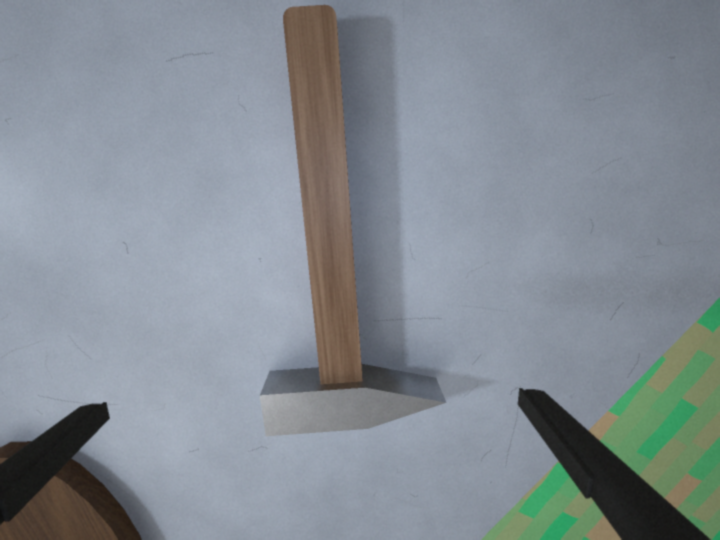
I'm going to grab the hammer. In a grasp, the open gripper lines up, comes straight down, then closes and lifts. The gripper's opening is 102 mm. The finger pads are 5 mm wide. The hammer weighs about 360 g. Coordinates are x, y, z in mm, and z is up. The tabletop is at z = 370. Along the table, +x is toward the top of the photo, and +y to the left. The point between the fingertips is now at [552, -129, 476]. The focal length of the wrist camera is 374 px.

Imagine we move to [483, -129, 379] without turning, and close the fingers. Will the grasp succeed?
No
